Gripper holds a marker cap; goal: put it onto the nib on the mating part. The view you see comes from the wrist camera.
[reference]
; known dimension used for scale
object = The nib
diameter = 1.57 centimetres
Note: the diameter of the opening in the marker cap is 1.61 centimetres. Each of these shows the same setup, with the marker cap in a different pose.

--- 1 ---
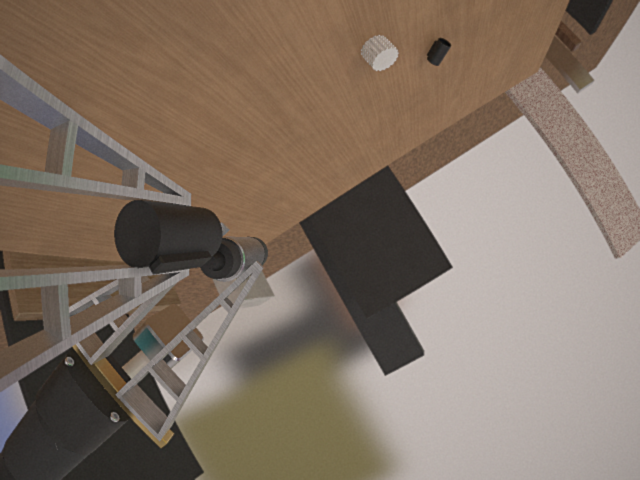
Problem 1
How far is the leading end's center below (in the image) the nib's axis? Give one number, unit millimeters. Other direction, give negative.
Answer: -10.2
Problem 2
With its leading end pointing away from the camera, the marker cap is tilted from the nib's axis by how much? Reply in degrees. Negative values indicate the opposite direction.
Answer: -14
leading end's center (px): (200, 233)
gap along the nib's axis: 5.1 mm

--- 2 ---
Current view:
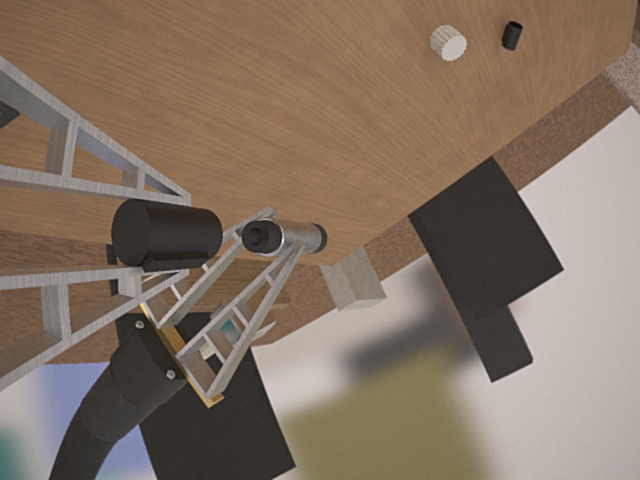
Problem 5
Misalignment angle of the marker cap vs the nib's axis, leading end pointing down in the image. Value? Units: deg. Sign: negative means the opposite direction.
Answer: 0
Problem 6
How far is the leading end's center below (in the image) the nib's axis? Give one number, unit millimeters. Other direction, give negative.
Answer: 0.0
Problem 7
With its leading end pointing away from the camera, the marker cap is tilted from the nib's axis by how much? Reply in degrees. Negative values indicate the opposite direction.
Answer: 0
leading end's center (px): (202, 235)
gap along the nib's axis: 29.6 mm

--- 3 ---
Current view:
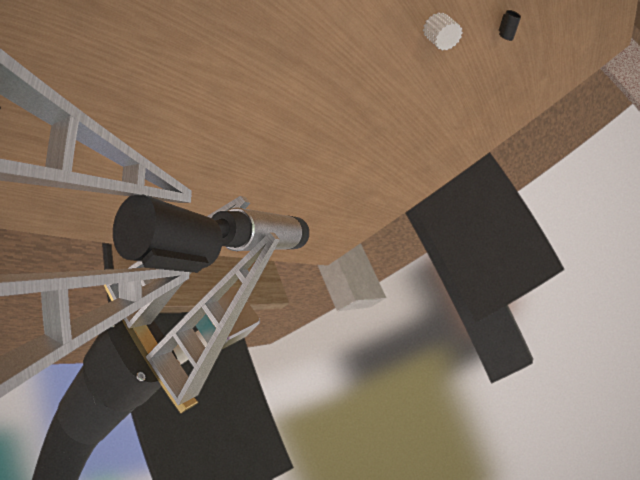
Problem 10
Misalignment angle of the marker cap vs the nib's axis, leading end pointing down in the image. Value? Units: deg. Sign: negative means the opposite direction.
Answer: +7
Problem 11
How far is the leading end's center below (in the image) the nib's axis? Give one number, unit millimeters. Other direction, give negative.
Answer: +5.4
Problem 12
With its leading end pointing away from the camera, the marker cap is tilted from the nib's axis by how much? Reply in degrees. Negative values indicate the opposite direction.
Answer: +3
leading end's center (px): (201, 242)
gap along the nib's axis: 11.7 mm

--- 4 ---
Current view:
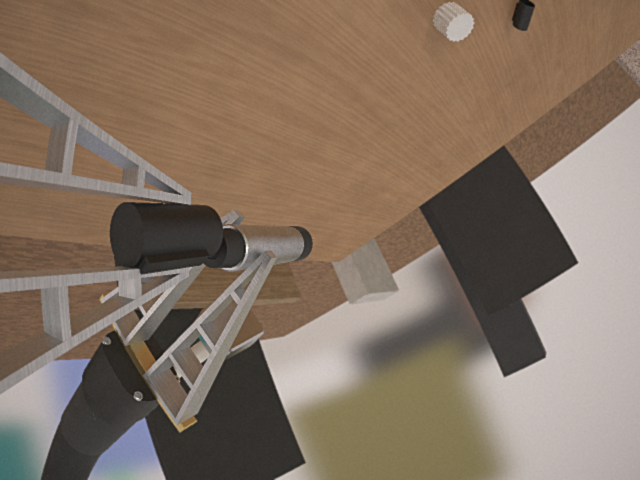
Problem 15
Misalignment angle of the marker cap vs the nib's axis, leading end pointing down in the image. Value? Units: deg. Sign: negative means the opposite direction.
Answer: -2
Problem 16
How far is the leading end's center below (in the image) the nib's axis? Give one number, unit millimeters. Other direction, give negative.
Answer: -6.3
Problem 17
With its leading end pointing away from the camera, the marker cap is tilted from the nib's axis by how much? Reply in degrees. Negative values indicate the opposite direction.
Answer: -3
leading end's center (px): (204, 231)
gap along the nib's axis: 0.7 mm

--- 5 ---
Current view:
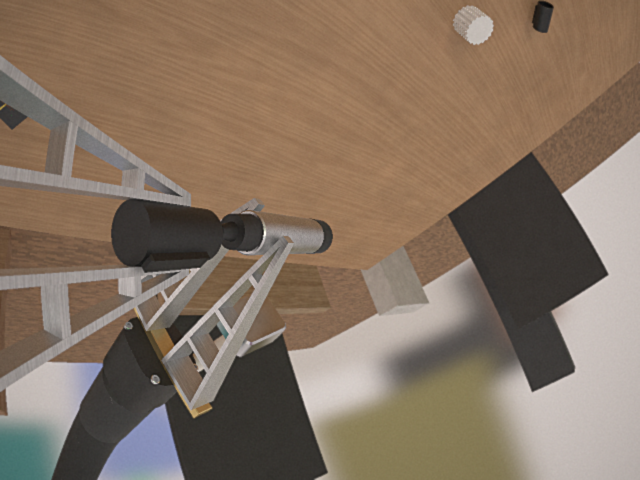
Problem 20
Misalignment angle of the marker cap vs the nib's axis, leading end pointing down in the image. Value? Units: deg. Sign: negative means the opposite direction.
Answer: 0
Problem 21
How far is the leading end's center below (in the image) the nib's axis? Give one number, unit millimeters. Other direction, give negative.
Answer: +1.8
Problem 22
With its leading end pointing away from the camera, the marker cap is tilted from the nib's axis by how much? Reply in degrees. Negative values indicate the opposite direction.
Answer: +8
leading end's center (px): (202, 235)
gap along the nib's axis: 9.7 mm

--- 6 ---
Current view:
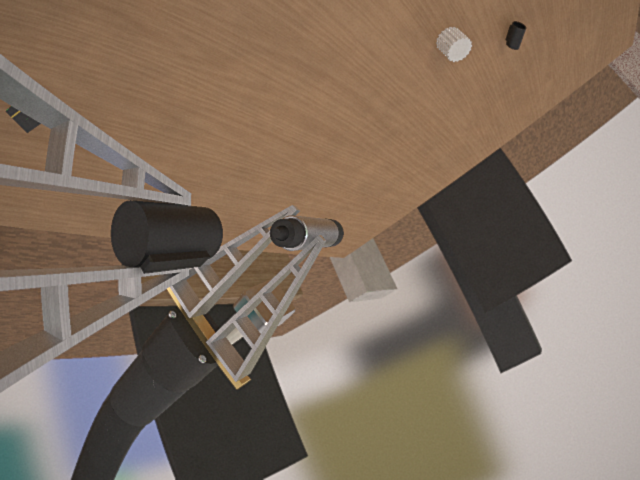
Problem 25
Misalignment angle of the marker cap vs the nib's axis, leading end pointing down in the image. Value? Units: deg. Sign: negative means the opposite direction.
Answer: 0
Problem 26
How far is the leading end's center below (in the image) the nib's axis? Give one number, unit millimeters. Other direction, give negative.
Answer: 0.0
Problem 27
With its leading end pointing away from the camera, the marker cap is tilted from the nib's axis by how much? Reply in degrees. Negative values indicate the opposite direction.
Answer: 0
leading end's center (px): (203, 233)
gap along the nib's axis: 52.5 mm

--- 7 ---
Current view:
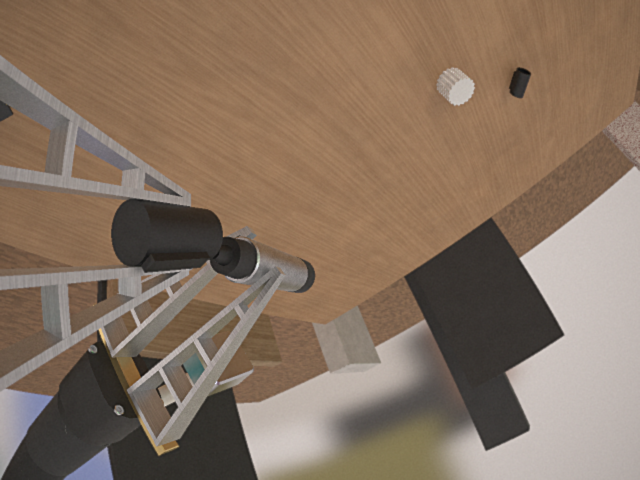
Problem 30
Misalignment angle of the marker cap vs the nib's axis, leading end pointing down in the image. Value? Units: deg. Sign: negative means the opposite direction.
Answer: -11
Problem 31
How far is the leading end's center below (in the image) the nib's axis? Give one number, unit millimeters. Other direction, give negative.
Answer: -4.5
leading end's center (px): (202, 235)
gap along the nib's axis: 4.7 mm
